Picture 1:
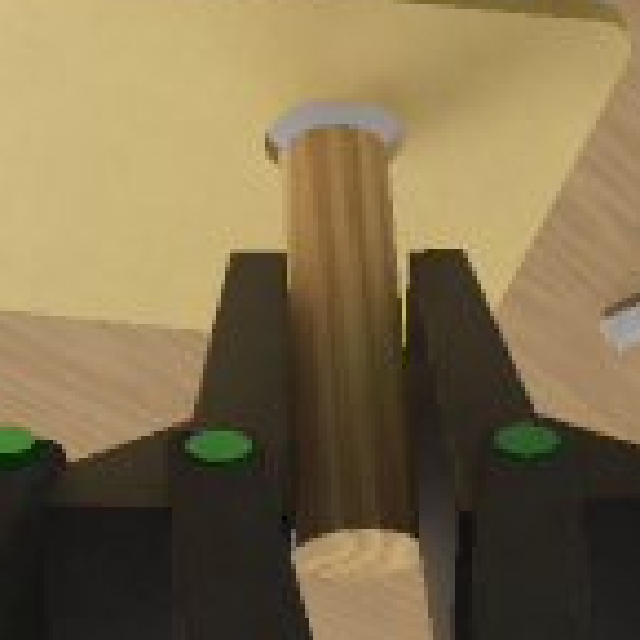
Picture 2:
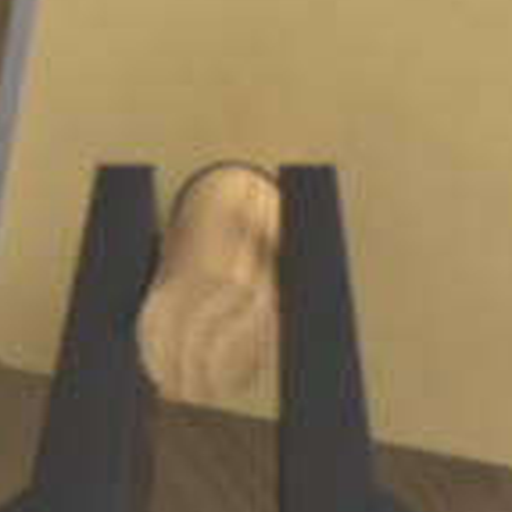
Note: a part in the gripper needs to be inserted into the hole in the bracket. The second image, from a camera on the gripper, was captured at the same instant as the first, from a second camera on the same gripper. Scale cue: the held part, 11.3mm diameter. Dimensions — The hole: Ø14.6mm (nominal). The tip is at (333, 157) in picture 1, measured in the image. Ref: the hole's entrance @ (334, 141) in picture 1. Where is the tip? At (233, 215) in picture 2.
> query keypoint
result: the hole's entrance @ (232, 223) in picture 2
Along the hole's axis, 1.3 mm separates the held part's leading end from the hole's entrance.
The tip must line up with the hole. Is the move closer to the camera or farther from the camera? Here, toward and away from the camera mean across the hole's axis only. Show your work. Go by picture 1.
Picture 1: tip at (333, 157), hole at (334, 141)
Picture 2: tip at (233, 215), hole at (232, 223)
Let g be the gap along the axis, d the offset away from picture 1's camera, and s the offset to the right in picture 1
s ≈ -0.2 mm
In picture 1 it looks 1.7 mm out along the axis: 0.79 g + 0.61 d = 1.7
In picture 2 it looks -0.9 mm out along the axis: 0.24 g - 0.93 d + 0.27 s = -0.9
Solving: g = 1.2 mm, d = 1.2 mm
=> Closer
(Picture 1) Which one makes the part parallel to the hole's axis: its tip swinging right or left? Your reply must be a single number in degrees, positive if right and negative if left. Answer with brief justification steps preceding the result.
Tip at (333, 157)
30 mm back along its center line: (349, 410)
If it were straight, that would be at (349, 409)
The difference has a component of 0.1 px left
At about 10.82 px/mm, that's 0.1 / 10.82 = 0.0 mm
Its rear end leans asin(0.0 / 30) = 0° that way
=> 0
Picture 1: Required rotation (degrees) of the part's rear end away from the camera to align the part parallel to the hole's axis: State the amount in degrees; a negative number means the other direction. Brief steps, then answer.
If it were straight, the part would be seen about 53° from end-on
It's seen about 53° from end-on
Its rear end leans 53 - 53 = 0°
=> 0
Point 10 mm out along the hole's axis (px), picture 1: (339, 219)
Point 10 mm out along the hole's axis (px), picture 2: (227, 244)
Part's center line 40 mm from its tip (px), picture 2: (209, 319)
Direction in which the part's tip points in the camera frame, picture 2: [0.03, -0.14, 0.99]
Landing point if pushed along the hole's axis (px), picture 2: (233, 213)
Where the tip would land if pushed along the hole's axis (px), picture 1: (333, 148)
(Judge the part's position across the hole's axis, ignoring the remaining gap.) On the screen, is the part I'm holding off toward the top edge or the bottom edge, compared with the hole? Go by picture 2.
top
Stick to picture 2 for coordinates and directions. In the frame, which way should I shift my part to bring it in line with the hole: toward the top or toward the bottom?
bottom
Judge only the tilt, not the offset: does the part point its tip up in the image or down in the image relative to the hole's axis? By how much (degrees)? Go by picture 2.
0°
